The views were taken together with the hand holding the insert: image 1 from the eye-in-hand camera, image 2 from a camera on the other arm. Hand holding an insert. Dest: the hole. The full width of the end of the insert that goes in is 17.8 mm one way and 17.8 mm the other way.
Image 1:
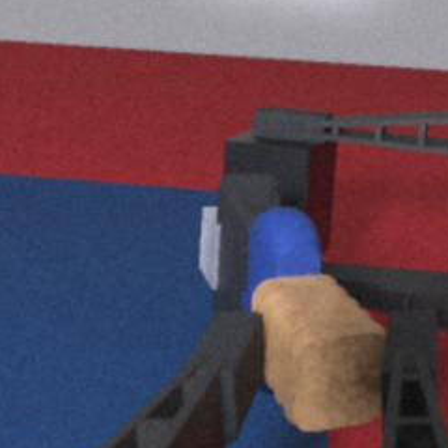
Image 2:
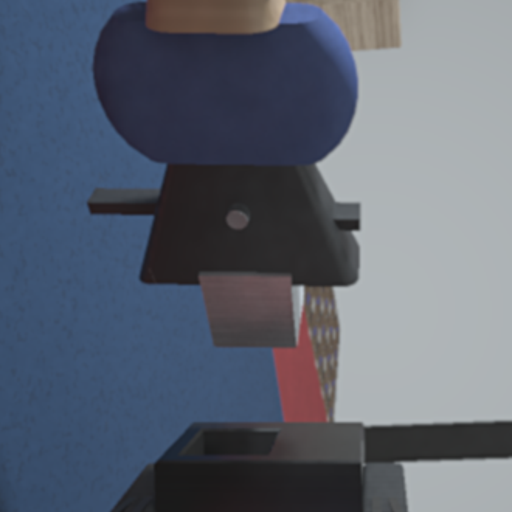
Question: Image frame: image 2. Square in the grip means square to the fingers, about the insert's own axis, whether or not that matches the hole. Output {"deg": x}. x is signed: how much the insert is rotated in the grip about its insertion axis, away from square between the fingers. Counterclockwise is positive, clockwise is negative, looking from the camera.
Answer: {"deg": -7}
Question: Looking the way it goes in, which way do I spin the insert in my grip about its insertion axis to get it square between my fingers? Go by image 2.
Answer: Counterclockwise
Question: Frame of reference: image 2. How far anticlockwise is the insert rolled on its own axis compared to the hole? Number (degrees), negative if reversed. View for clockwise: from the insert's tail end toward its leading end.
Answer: 0
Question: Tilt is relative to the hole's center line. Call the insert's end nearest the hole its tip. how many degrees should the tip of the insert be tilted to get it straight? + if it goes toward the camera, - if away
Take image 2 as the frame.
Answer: +34°
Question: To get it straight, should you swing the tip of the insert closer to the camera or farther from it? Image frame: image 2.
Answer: closer
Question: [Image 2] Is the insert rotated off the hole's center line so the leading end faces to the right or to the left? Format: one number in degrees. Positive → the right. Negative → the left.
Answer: 6
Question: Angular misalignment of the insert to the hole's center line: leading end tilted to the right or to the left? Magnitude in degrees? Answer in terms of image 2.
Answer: Right, 6°
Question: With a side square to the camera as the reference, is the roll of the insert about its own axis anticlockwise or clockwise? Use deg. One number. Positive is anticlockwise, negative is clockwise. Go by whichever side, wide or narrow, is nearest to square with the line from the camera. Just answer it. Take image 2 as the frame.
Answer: -13
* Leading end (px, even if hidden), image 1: (231, 235)
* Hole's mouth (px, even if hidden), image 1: (263, 233)
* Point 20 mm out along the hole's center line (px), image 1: (240, 250)
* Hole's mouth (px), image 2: (233, 440)
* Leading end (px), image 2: (261, 321)
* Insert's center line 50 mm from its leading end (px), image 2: (231, 107)
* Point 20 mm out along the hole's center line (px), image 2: (230, 354)
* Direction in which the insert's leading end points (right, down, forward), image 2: [-0.01, 0.75, 0.66]
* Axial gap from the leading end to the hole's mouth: 27.6 mm
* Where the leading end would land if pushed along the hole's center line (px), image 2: (263, 440)
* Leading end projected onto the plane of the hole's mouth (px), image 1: (264, 212)
